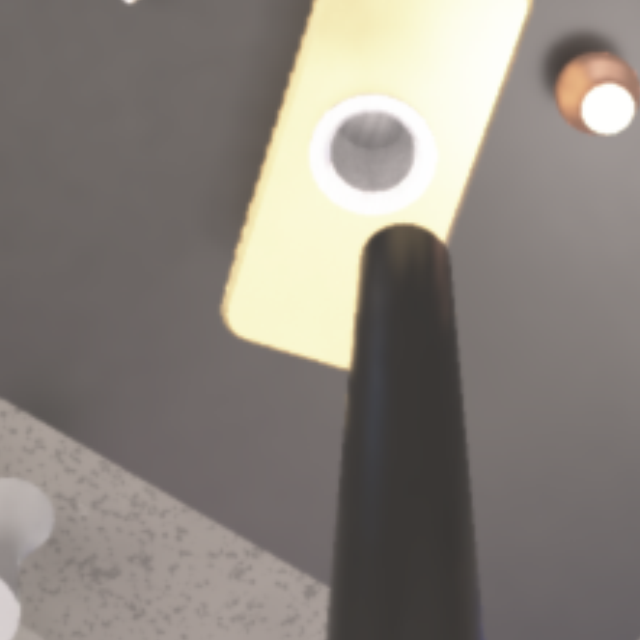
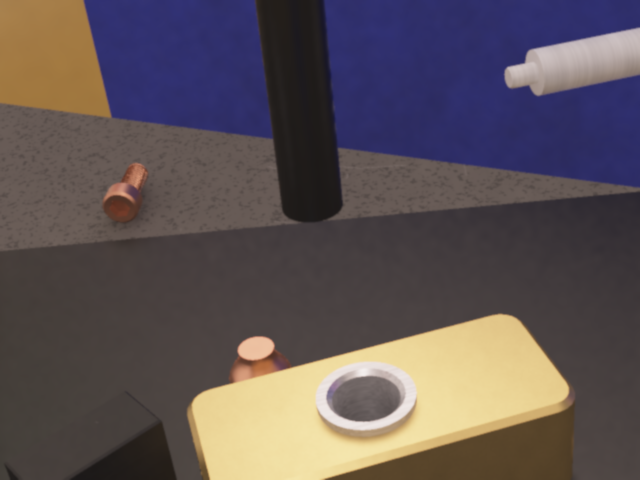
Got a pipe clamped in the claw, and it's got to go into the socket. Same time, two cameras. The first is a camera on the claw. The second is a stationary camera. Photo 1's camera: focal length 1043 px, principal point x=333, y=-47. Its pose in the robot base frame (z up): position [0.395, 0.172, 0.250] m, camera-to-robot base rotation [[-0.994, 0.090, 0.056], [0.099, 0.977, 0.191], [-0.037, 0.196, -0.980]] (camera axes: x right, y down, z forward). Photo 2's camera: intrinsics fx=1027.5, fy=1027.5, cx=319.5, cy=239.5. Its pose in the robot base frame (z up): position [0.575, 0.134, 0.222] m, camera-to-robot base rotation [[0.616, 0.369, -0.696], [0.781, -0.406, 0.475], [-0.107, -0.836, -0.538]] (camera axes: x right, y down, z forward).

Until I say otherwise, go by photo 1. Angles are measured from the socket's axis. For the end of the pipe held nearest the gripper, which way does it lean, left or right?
left

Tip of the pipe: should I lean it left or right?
Left.

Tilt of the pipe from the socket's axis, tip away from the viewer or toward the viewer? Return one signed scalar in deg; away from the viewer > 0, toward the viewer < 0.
0

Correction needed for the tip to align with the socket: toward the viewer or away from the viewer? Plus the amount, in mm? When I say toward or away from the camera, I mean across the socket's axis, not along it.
6 mm away
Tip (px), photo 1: x=404, y=265
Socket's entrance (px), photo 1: x=372, y=155
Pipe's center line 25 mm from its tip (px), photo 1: x=404, y=353
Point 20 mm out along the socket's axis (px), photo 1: x=372, y=193
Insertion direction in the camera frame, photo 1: [0.04, -0.20, 0.98]
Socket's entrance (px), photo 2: x=365, y=394
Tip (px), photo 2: x=312, y=205
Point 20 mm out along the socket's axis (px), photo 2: x=359, y=337
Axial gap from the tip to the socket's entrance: 61 mm
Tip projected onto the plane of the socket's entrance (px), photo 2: x=336, y=394
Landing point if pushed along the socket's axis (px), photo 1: x=396, y=129

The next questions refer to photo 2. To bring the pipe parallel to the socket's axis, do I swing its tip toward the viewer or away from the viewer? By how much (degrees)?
1° toward
